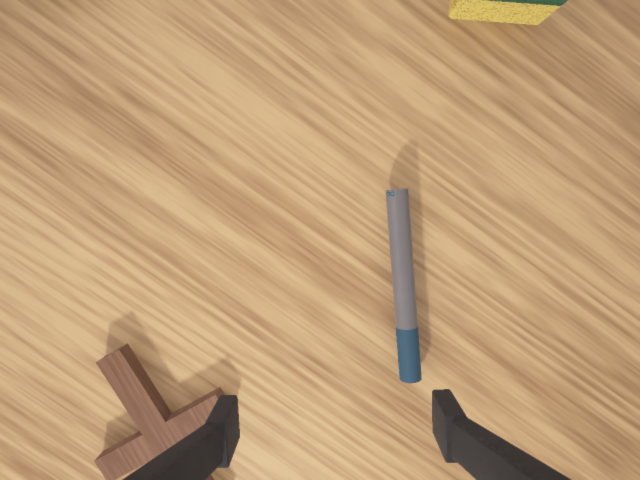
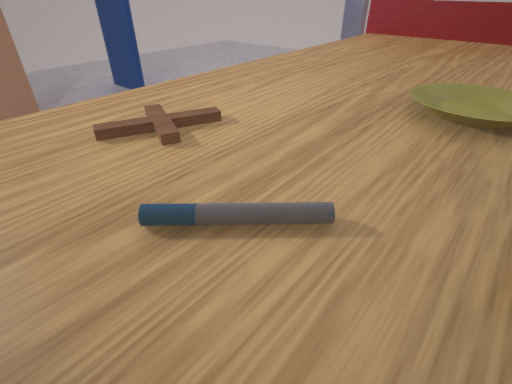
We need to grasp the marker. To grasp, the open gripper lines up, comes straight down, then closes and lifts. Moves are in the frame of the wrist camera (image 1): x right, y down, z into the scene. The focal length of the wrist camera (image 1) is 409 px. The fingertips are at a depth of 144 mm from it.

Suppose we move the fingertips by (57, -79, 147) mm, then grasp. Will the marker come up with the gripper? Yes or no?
Yes

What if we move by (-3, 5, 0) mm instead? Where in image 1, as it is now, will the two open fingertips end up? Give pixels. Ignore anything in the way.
(229, 430) and (422, 425)

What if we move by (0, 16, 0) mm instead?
(239, 461) and (431, 457)

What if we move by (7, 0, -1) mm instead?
(259, 416) and (453, 411)

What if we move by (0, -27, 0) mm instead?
(239, 341) and (431, 335)
